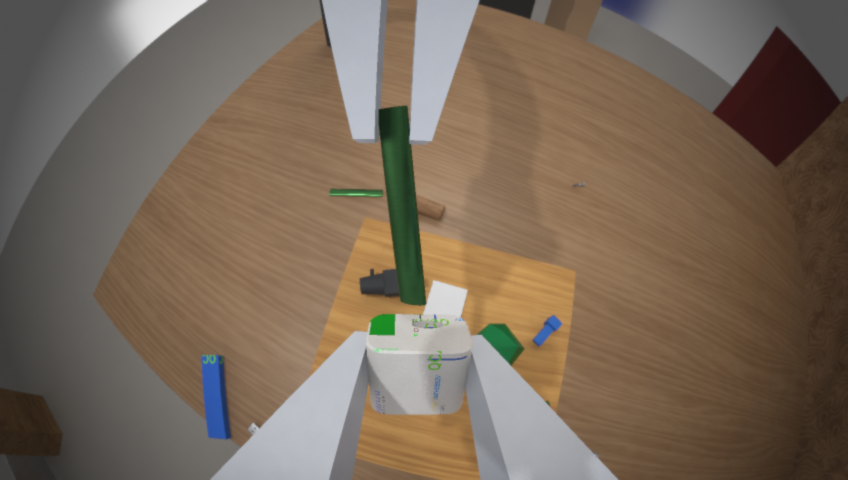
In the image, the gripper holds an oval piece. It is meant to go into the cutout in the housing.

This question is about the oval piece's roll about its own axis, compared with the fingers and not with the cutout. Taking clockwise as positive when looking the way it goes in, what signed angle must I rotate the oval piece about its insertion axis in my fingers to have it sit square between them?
-27°
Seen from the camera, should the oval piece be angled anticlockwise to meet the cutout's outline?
Yes
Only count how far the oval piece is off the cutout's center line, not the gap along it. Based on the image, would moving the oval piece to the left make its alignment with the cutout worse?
Yes
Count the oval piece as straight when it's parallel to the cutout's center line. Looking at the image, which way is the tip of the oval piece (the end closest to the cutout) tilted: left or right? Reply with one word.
right
